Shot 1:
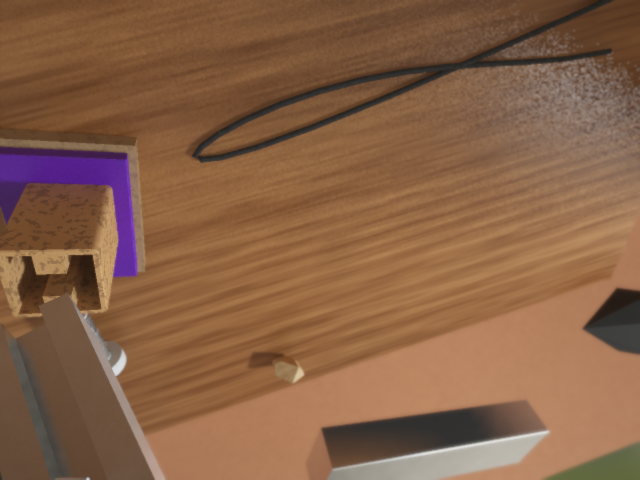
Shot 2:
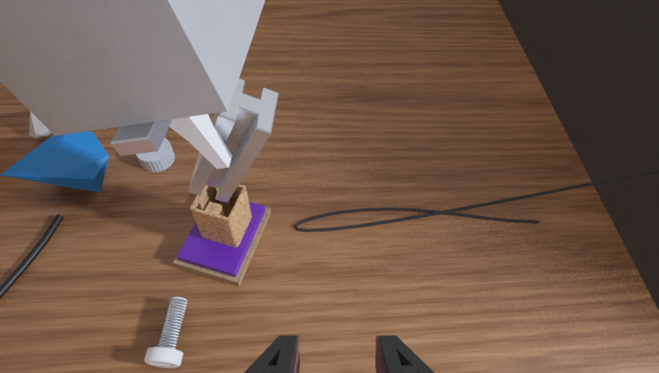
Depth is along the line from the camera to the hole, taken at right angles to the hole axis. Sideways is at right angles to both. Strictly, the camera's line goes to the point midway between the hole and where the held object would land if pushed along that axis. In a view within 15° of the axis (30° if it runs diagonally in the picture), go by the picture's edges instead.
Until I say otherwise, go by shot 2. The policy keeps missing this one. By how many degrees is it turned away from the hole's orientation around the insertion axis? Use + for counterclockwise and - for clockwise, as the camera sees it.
13°

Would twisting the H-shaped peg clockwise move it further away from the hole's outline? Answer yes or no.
No

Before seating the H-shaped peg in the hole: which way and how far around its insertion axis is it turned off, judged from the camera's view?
counterclockwise 13°

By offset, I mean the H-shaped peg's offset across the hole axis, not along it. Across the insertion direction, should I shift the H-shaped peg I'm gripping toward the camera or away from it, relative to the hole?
I should shift it away from the camera.

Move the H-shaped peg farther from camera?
Yes

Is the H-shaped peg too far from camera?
No

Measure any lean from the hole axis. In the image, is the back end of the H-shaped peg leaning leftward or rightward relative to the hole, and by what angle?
Rightward, 18°

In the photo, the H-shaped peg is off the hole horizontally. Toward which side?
The left side

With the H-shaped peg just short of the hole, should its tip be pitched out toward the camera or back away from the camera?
Out toward the camera

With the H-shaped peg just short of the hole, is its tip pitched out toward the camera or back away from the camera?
Back away from the camera

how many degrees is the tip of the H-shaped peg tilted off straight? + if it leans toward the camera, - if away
-16°
